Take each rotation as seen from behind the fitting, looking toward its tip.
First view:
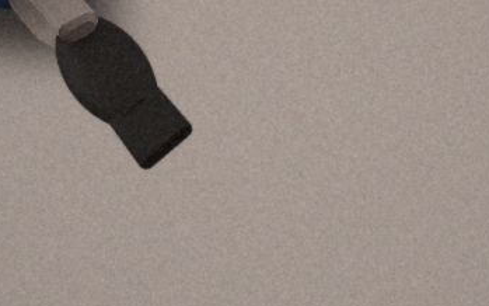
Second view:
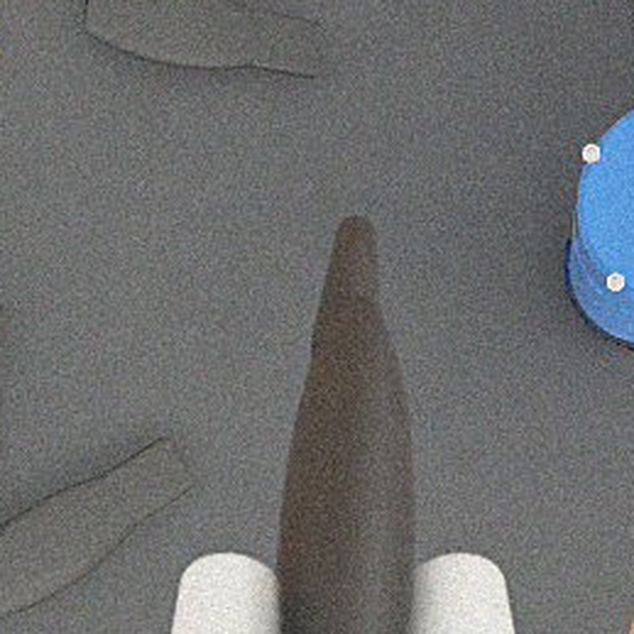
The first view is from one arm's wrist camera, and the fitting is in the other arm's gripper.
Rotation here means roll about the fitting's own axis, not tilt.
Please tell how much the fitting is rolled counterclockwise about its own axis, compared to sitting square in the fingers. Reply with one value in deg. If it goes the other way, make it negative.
-13
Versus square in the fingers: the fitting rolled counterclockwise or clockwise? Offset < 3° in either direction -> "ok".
clockwise
